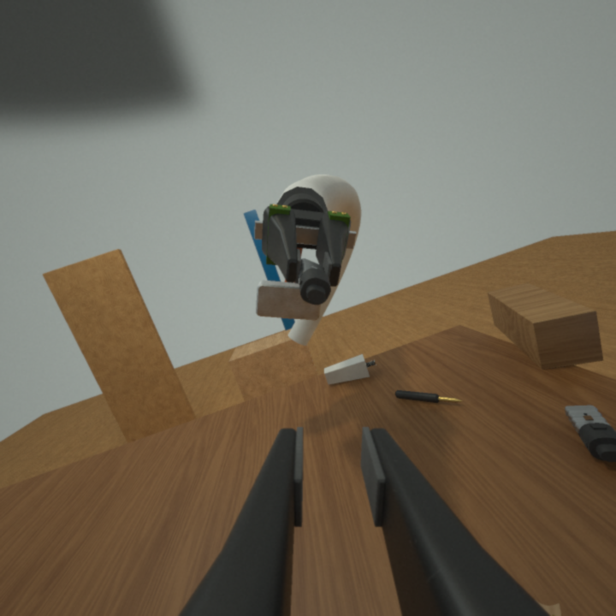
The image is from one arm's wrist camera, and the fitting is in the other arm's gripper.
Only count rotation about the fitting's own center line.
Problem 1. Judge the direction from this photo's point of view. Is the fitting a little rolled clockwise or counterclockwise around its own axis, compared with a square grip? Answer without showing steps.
Clockwise
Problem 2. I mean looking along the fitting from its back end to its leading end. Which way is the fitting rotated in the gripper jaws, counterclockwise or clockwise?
Counterclockwise
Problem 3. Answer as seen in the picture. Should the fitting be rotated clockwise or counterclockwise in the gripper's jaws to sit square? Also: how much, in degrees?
Counterclockwise, 17 deg
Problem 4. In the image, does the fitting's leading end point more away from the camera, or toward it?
Toward
